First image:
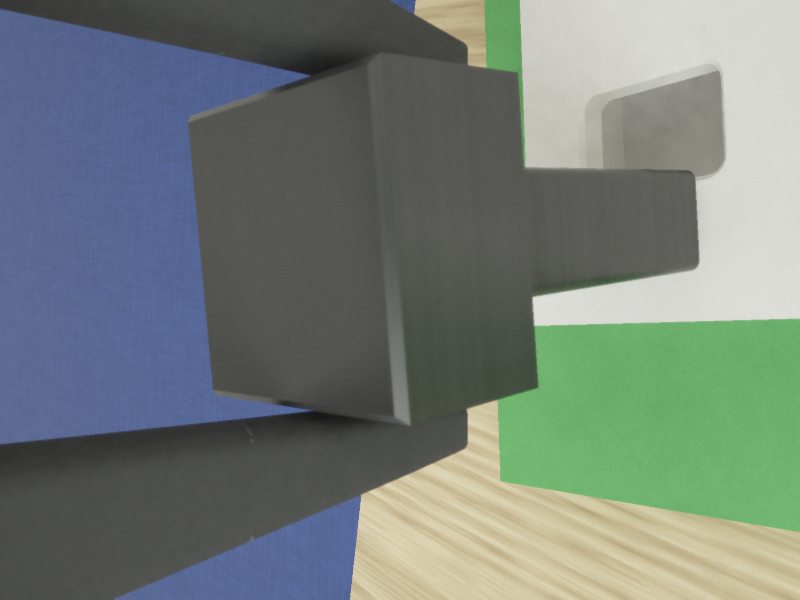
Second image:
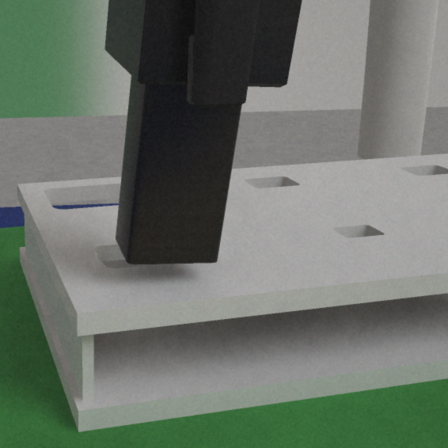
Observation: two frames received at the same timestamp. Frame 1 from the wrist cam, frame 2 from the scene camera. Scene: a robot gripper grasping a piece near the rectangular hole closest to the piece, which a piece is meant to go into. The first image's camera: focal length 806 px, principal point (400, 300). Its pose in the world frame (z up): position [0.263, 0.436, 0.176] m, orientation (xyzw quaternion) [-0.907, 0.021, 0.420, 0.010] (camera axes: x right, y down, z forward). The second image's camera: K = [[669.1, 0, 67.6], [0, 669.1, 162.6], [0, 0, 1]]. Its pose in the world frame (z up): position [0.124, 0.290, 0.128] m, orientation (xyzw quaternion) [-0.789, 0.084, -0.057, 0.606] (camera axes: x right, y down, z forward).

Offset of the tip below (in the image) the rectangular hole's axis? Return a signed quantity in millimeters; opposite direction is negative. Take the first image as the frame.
16

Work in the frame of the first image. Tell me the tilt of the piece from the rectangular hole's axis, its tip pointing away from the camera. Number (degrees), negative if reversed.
5

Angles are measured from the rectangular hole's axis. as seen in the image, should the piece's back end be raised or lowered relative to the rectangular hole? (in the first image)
it should be raised.

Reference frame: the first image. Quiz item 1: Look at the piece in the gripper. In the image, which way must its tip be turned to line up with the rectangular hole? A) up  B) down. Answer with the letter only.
B

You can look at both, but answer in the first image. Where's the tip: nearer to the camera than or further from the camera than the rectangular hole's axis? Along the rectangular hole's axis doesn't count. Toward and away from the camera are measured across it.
nearer

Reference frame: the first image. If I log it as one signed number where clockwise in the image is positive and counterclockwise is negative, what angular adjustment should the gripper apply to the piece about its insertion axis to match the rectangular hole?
-3°

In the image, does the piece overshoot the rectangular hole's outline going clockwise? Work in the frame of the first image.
Yes.
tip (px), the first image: (627, 225)
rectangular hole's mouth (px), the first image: (646, 131)
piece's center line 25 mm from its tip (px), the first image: (539, 231)
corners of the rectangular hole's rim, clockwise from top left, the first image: (581, 97), (717, 58), (722, 171), (584, 195)
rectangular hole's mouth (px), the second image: (144, 251)
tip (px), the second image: (165, 249)
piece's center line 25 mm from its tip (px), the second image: (176, 163)
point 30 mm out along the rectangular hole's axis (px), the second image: (145, 154)
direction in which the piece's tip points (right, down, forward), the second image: [-0.06, 0.94, 0.35]
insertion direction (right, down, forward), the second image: [0.01, 0.97, 0.26]
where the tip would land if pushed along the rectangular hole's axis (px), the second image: (164, 274)
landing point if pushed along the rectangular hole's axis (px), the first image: (651, 227)

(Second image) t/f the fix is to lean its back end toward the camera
false

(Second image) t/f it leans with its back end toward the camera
true

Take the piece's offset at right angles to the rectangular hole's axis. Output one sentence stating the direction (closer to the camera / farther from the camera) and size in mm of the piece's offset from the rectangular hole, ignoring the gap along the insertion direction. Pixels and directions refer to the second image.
The piece is 16 mm closer to the camera.

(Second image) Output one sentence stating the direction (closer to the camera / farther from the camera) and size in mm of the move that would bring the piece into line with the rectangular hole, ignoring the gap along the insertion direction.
Move it 16 mm farther from the camera.
